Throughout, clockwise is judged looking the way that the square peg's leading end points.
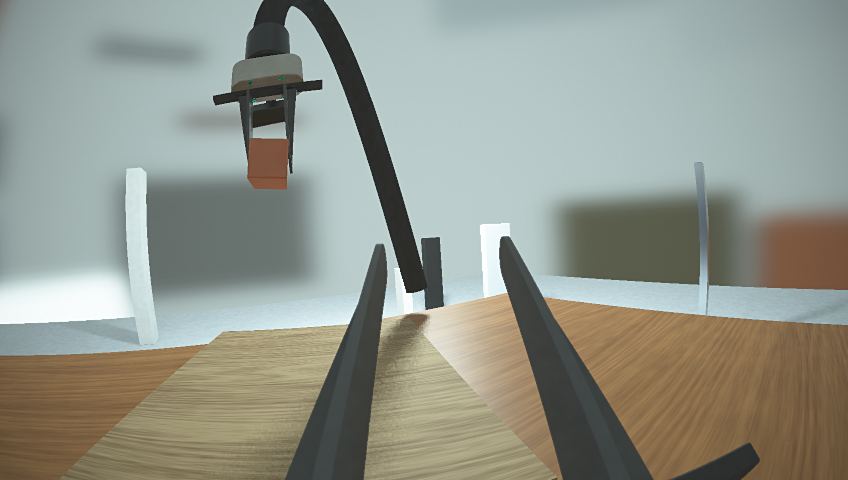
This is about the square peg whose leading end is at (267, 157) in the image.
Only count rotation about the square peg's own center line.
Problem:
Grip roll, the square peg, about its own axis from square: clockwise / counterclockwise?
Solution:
counterclockwise
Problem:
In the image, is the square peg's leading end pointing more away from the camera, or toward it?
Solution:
toward
